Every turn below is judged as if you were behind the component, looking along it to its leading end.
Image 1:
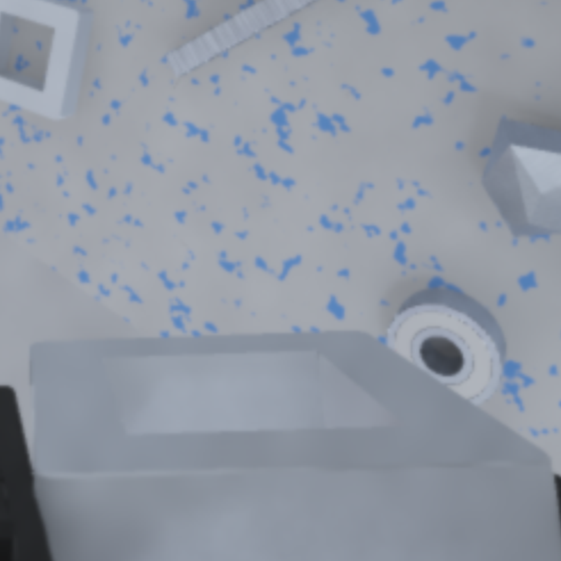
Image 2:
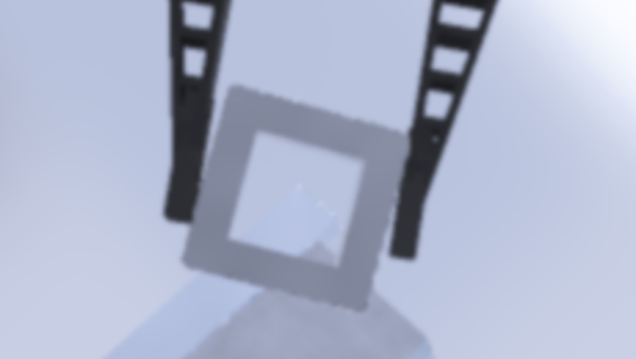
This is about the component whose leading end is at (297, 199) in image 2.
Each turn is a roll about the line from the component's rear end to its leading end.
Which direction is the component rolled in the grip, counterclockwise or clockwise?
counterclockwise
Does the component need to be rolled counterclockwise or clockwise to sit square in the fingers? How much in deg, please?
clockwise, 6°
